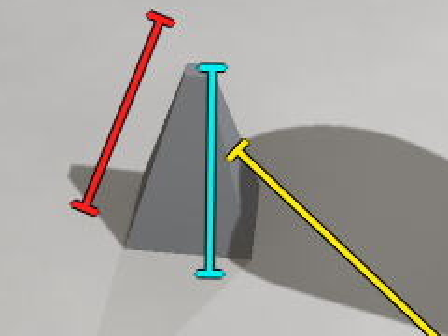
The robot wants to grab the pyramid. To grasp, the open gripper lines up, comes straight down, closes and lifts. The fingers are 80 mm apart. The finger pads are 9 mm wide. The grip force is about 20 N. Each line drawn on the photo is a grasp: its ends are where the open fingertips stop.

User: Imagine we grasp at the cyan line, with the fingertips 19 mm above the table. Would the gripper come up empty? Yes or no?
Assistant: No
